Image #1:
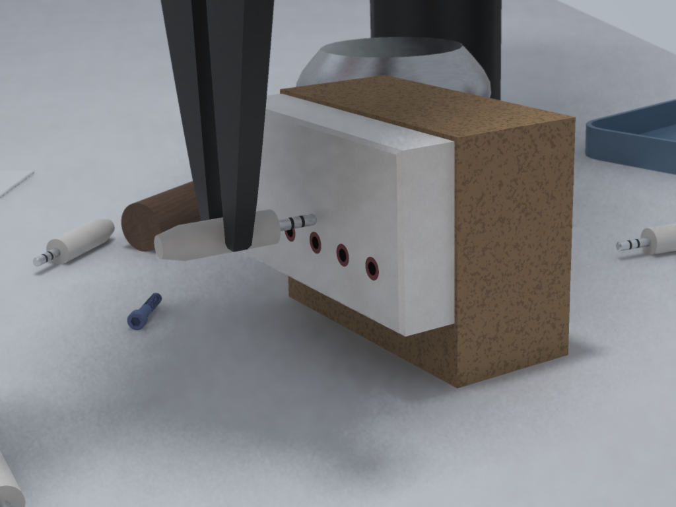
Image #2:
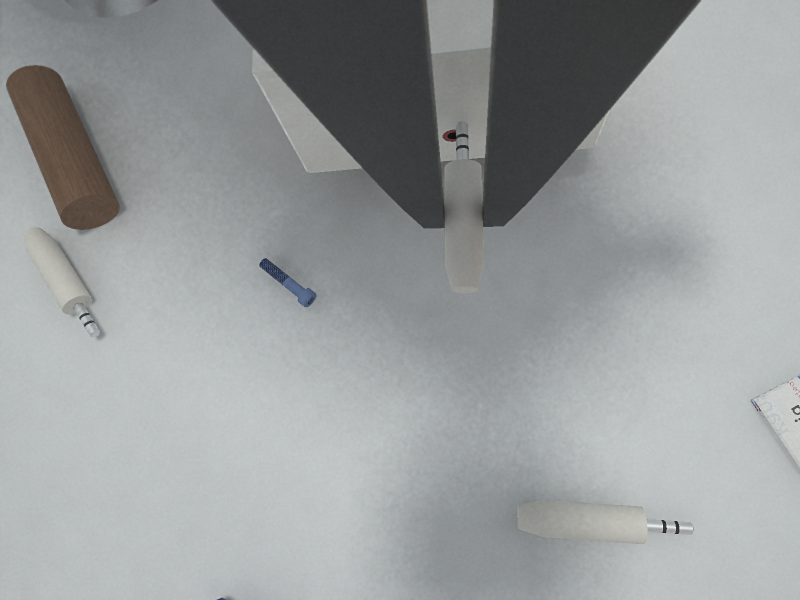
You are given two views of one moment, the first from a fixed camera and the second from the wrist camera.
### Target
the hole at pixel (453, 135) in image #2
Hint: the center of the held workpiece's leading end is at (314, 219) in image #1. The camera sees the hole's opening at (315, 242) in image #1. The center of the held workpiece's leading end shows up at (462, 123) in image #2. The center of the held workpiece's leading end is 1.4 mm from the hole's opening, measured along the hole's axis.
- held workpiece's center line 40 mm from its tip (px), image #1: (190, 241)
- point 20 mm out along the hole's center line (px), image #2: (458, 196)
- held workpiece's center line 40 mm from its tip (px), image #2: (464, 255)
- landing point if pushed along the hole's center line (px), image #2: (461, 119)
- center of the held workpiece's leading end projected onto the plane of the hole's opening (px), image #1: (318, 218)
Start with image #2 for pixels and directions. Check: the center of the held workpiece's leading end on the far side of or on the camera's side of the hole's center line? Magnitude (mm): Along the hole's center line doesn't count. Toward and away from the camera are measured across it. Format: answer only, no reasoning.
camera's side, 8.2 mm
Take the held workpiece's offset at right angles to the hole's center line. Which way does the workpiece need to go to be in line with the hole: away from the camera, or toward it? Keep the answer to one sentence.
It needs to go away from the camera.
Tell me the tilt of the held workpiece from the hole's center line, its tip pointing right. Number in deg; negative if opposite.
3.0
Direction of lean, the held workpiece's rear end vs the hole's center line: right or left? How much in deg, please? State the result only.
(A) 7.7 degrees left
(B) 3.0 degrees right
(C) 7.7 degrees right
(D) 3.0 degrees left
D
